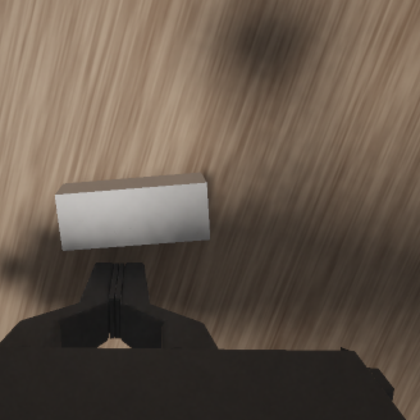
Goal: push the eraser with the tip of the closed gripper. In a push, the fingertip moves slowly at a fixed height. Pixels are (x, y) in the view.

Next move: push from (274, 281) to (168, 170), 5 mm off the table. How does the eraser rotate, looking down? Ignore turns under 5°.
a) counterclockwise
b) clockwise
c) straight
a
